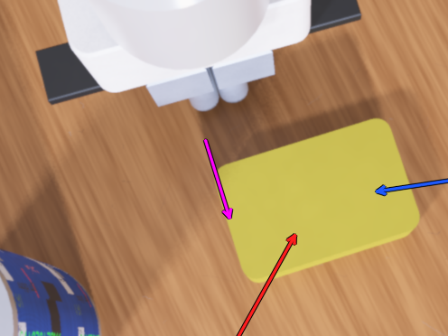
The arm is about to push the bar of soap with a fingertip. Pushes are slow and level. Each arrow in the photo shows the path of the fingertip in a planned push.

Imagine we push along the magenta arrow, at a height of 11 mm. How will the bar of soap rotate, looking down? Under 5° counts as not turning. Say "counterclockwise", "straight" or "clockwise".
counterclockwise
